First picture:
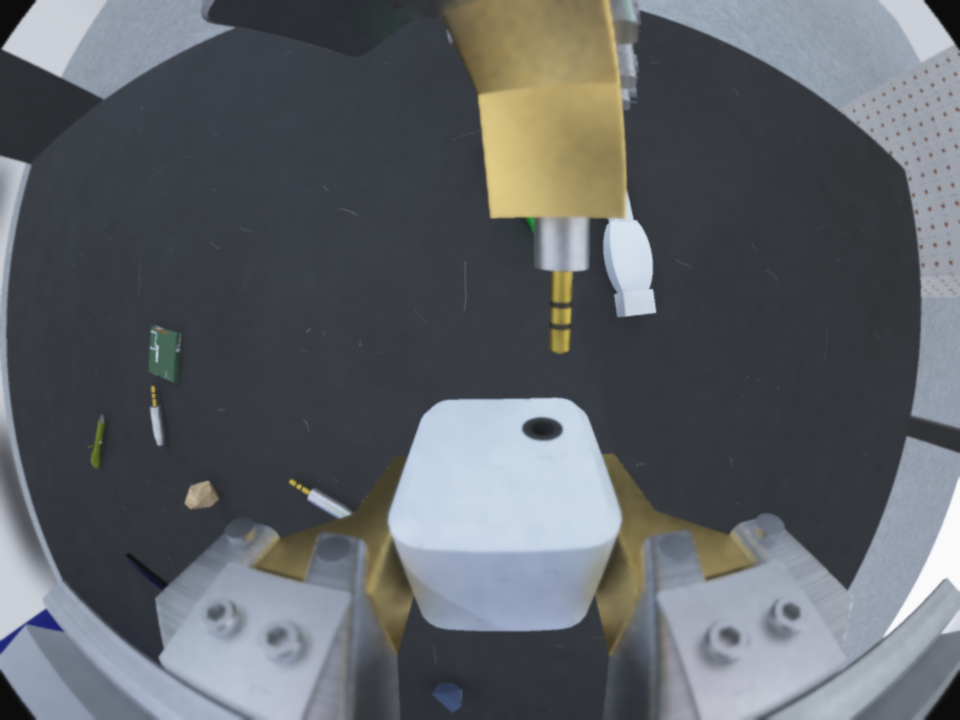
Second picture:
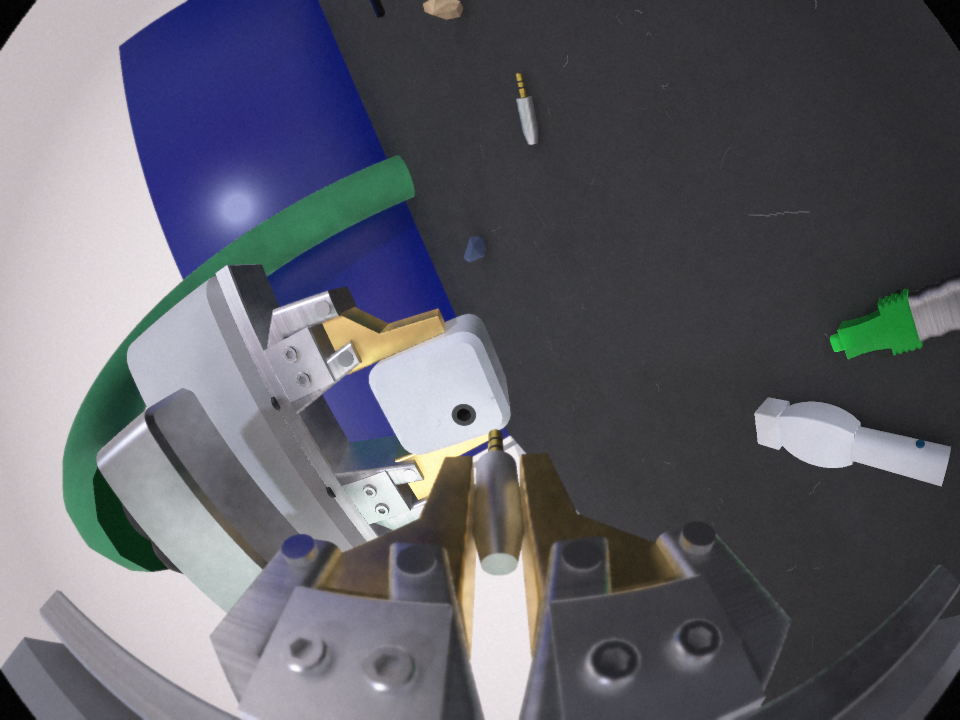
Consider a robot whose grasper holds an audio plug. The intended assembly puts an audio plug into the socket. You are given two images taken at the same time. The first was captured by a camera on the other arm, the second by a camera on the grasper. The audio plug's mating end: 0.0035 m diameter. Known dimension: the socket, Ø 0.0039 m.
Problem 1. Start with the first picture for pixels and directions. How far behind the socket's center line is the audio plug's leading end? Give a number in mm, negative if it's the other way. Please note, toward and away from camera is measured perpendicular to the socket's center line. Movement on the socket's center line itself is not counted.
8.0

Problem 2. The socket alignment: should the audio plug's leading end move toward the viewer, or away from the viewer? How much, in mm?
toward, 8.0 mm

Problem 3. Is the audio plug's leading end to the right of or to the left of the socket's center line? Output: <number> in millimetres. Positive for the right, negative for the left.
2.1

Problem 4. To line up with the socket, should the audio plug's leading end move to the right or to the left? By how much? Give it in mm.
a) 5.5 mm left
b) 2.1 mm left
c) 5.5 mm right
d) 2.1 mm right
b
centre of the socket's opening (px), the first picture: (542, 428)
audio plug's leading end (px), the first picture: (559, 351)
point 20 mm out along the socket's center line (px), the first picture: (547, 305)
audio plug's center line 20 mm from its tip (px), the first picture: (561, 227)
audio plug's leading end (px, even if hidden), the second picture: (495, 434)
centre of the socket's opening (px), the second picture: (463, 415)
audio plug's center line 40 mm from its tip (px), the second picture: (499, 563)
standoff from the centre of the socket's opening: 10.1 mm
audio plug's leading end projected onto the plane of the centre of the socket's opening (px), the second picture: (494, 415)
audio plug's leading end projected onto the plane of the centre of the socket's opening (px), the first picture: (556, 403)
